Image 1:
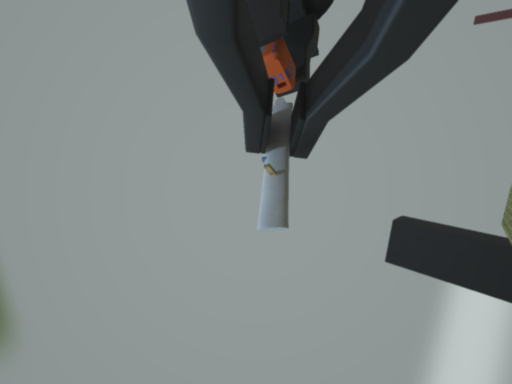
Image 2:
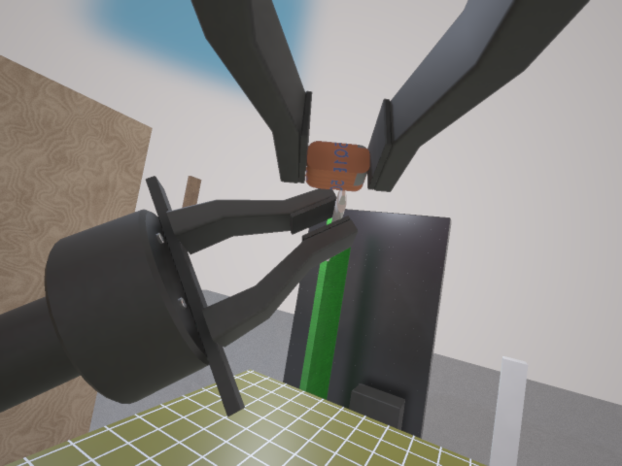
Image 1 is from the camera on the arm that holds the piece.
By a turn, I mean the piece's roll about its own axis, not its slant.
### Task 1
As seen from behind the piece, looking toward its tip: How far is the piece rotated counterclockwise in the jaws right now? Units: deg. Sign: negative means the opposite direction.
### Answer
31
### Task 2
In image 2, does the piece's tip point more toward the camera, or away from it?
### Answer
toward
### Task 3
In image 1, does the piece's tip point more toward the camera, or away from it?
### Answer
away
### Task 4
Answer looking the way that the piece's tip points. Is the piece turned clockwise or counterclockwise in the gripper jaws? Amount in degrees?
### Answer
counterclockwise, 31°
